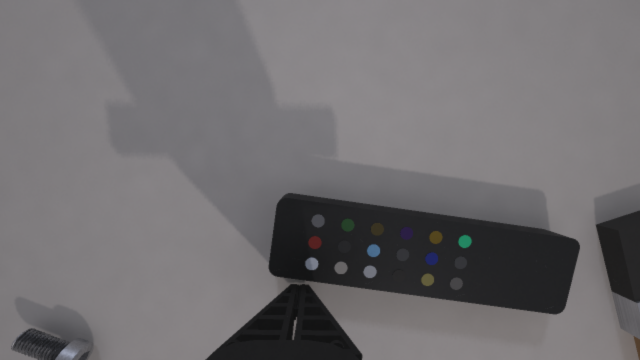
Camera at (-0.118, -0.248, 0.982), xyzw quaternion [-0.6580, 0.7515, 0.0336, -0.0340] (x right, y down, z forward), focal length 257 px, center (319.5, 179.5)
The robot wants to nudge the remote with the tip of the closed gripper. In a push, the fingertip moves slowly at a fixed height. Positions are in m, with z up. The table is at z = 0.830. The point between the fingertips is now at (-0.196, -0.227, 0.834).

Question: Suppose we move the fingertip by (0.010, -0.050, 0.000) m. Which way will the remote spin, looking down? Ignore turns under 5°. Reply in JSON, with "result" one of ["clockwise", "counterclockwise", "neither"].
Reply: {"result": "clockwise"}

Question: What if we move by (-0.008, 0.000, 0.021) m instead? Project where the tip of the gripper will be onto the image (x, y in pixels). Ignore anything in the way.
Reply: (298, 324)

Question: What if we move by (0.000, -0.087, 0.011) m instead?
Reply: (452, 279)
